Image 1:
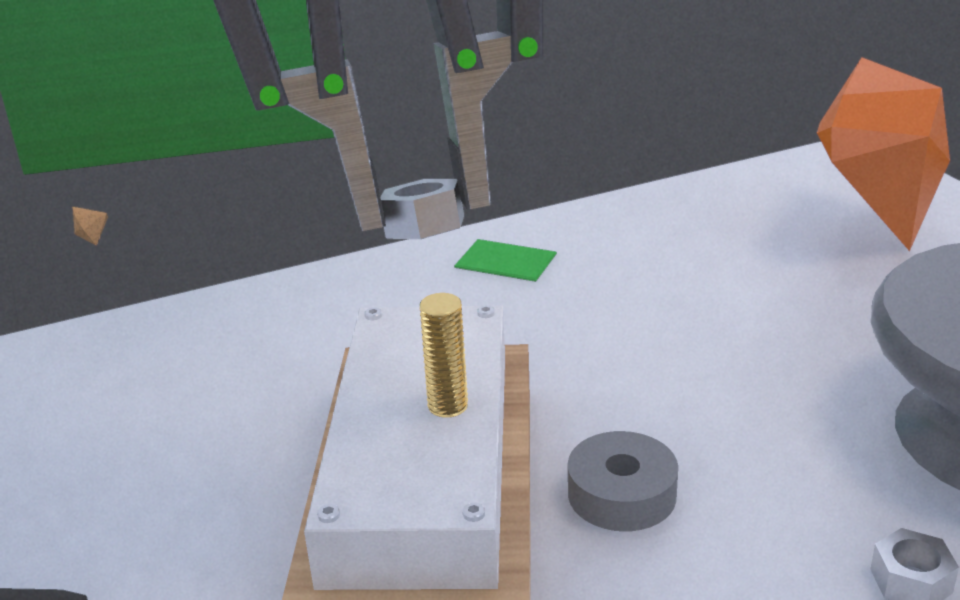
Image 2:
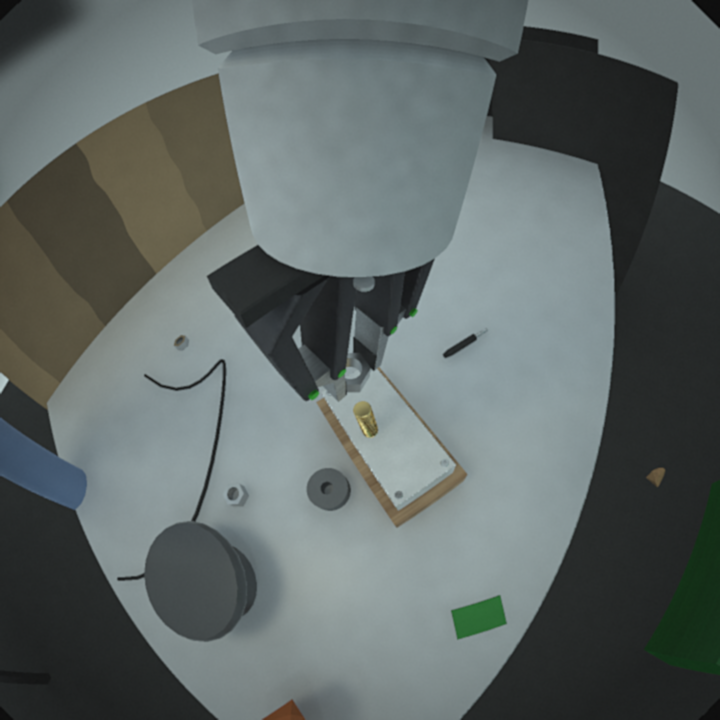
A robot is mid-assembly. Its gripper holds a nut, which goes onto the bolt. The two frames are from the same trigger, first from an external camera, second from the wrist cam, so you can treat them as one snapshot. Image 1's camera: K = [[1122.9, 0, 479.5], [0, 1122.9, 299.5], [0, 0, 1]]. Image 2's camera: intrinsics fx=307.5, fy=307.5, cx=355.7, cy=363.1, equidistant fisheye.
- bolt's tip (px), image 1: (440, 302)
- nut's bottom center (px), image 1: (425, 227)
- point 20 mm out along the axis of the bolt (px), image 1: (435, 238)
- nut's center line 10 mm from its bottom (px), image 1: (418, 190)
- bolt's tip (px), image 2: (362, 408)
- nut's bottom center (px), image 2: (349, 376)
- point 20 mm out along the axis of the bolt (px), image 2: (356, 393)
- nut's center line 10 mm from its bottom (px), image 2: (350, 368)
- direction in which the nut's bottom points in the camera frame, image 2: [-0.03, 0.49, 0.87]
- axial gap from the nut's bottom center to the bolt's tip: 27 mm
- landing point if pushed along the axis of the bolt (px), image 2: (358, 399)
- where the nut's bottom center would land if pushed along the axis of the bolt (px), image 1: (432, 316)

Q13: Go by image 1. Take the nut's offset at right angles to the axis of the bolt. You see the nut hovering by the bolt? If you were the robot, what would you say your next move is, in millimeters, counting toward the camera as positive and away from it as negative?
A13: -7 mm

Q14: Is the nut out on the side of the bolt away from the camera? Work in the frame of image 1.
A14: No

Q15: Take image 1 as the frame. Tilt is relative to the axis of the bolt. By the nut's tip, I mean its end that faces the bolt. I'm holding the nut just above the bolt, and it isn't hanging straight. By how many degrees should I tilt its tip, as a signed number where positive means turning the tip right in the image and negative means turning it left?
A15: -6.0°

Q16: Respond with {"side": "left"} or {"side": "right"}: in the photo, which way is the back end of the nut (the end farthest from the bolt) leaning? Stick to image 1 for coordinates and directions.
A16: {"side": "left"}

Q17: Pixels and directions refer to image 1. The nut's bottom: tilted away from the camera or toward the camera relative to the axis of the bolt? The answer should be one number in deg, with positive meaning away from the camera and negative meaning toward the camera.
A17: -12.4

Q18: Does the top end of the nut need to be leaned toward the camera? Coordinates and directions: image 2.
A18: No

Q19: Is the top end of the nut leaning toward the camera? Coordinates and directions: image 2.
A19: Yes
